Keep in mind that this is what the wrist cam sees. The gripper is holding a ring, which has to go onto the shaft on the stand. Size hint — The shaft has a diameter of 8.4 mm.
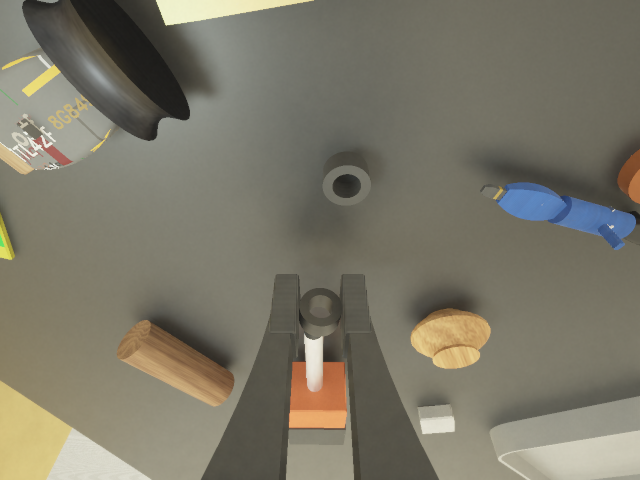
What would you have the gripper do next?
Tilt the ring's rear end 4° left and 6° farther from the camera, pivoting on its leading end. Move the ring 2.2 mm left and 5.4 mm farther from the camera. Then guide it straight on.
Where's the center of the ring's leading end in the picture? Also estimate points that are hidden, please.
(319, 317)
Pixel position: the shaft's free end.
(313, 331)
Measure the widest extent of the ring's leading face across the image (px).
41
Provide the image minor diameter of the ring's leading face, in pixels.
37
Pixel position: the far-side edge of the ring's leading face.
(318, 299)
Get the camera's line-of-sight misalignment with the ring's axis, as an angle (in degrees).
27
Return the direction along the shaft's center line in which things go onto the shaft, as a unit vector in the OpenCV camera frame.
[0.00, 0.73, 0.69]
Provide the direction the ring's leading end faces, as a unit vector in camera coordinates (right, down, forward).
[-0.08, 0.64, 0.76]
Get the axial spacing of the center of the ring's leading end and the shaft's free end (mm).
18.4
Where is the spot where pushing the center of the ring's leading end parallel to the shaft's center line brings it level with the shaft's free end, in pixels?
(319, 342)
